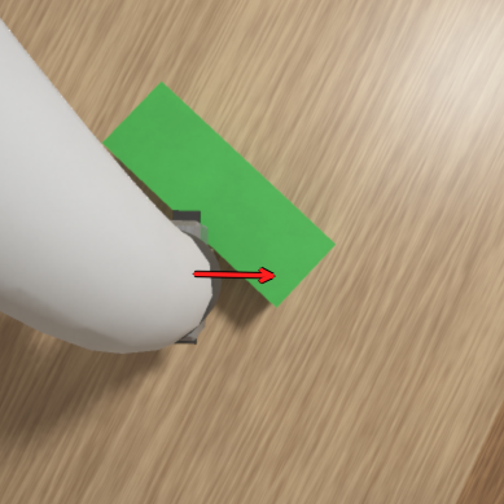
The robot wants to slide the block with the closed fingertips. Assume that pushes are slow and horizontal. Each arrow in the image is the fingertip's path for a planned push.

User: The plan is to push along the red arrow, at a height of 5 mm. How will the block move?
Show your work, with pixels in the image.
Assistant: The push goes from (195, 273) to (271, 275).
In the image, it goes mostly right.
The center of mass is at (221, 197).
The push's line passes below the center of mass.
Pushing right, below the center of mass, turns it counterclockwise.
Answer: It slides, and turns counterclockwise by about 20° (seen from above).
